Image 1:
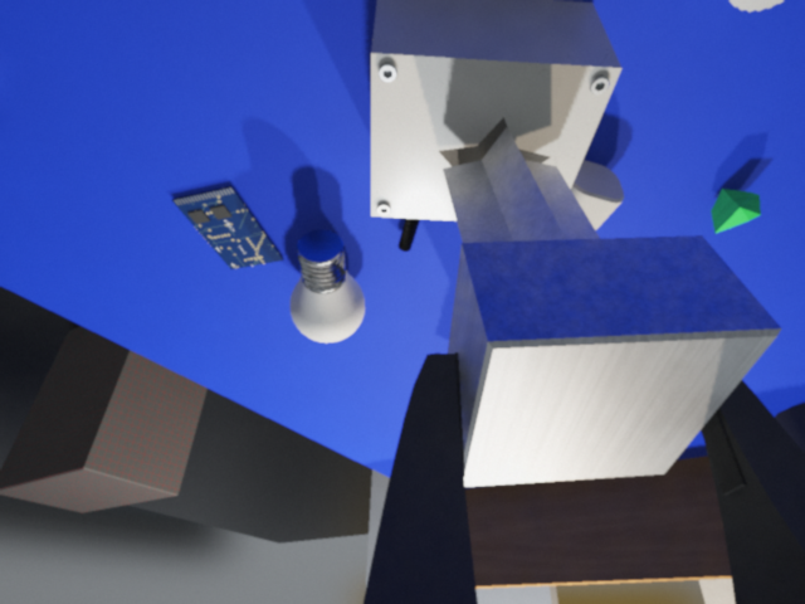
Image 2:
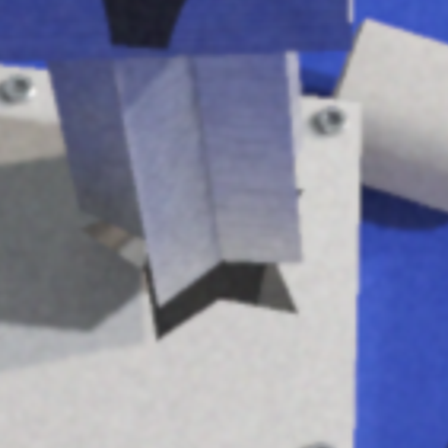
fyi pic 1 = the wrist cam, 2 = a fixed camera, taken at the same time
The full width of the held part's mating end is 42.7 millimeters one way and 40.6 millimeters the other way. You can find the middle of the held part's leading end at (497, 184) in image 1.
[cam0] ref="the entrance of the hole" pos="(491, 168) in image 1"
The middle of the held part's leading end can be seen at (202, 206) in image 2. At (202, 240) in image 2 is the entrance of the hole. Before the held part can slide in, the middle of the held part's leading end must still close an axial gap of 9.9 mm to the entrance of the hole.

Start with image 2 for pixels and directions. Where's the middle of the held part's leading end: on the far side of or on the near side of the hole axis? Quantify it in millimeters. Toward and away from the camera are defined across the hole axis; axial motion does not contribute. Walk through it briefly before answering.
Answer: Image 2: leading end at (202, 206), hole at (202, 240)
Image 1: leading end at (497, 184), hole at (491, 168)
Let g be the gap along the axis, d the offset away from image 2's camera, and s the offset to the right in image 2
s ≈ -1.1 mm
In image 2 it looks 6.1 mm out along the axis: 0.51 g + 0.86 d = 6.1
In image 1 it looks 1.5 mm across the axis (right is positive): 0.93 d - 0.37 s = 1.5
Solving: g = 10.0 mm, d = 1.2 mm
So: far side, 1.2 mm

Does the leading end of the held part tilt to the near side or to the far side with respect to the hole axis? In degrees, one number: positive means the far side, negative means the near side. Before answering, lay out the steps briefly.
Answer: Leading end at (202, 206)
30 mm back along its center line: (187, 98)
If it were straight, that would be at (218, 113)
The difference has a component of 10.7 px to the far side
At about 4.98 px/mm, that's 10.7 / 4.98 = 2.1 mm
Its back end leans asin(2.1 / 30) = 4° that way, so its leading end points to the near side
So: -4

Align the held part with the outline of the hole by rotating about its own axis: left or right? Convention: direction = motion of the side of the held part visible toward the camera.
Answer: left

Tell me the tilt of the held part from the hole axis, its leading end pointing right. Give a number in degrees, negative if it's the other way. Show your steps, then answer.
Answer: Leading end at (202, 206)
30 mm back along its center line: (187, 98)
If it were straight, that would be at (218, 113)
The difference has a component of 33.6 px left
At about 5.98 px/mm, that's 33.6 / 5.98 = 5.6 mm
Its back end leans asin(5.6 / 30) = 11° that way, so its leading end points right
So: 11
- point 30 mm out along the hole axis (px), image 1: (498, 223)
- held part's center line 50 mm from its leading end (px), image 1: (531, 269)
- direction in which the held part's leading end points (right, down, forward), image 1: [-0.07, -0.70, 0.71]
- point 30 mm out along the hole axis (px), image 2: (218, 152)
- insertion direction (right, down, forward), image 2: [-0.08, 0.52, 0.85]
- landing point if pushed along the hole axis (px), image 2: (198, 234)
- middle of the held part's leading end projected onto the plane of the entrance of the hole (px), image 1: (494, 167)
